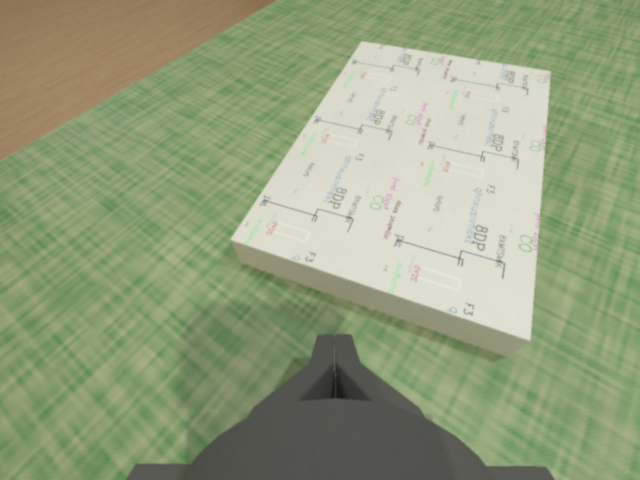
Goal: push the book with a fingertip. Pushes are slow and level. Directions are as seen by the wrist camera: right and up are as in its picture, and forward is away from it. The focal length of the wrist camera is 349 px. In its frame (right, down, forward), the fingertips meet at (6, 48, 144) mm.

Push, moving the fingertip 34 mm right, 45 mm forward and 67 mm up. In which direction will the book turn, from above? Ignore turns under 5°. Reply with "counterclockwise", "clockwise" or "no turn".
no turn

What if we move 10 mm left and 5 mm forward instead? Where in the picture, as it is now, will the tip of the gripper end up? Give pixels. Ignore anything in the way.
(309, 352)

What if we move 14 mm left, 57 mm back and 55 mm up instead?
(287, 211)

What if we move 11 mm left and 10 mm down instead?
(308, 381)

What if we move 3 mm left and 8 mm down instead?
(327, 375)

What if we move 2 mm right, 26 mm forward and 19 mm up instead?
(336, 300)

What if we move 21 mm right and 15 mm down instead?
(385, 394)

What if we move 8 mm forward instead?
(333, 350)
